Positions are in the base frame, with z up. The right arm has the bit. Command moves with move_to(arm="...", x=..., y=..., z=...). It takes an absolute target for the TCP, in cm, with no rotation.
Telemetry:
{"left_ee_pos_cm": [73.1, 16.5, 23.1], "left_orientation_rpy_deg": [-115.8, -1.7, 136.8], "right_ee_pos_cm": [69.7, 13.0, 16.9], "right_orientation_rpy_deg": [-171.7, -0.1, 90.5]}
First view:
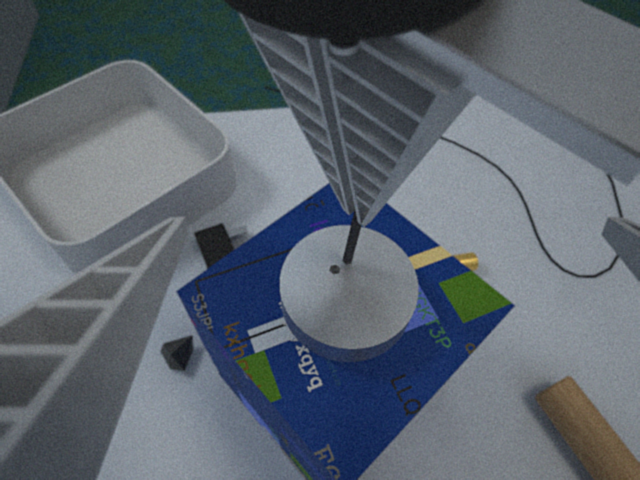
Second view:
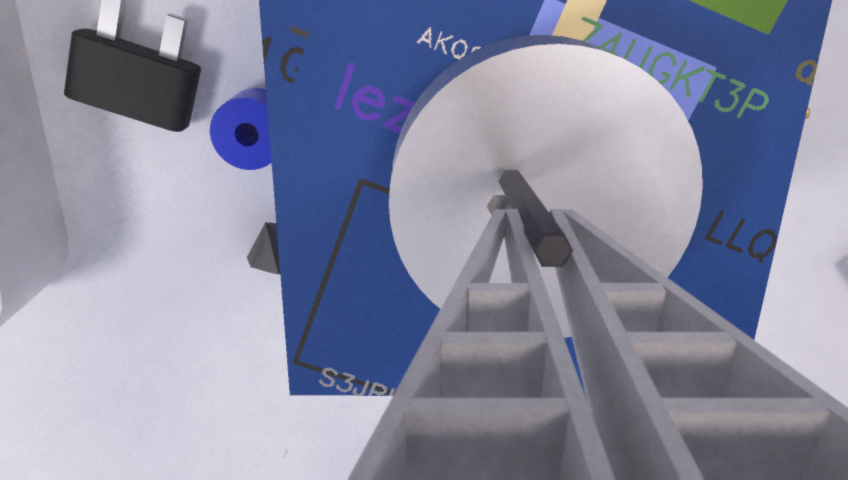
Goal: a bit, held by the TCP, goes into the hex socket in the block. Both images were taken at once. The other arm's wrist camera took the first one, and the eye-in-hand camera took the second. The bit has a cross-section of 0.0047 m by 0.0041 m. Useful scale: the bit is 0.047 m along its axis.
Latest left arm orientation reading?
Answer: [-115.8, -1.7, 136.8]
